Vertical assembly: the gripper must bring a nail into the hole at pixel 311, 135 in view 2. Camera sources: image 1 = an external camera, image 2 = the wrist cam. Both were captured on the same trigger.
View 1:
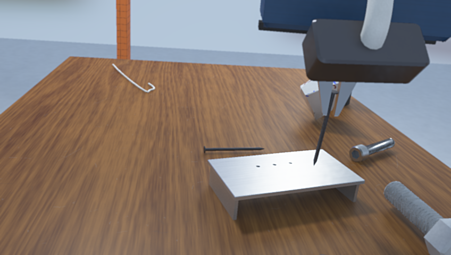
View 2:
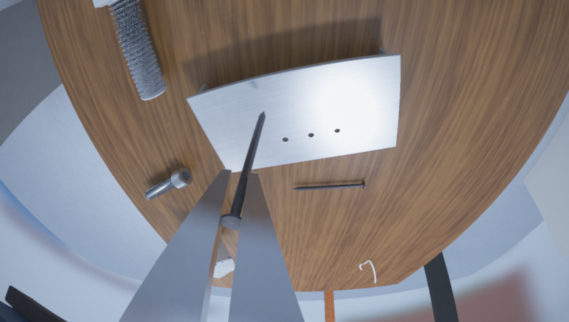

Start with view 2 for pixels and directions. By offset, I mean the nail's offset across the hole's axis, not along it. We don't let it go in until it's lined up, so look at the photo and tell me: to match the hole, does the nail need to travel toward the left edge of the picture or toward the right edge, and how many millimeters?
Toward the right edge, 28 mm
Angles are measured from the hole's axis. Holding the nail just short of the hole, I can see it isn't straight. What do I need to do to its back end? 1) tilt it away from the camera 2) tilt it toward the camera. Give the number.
1
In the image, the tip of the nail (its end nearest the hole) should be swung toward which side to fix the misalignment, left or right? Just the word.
left
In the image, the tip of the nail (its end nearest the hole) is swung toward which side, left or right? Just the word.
right
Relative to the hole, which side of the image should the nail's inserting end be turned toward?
Left
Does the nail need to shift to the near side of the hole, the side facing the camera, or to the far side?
far
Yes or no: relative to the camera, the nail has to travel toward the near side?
No
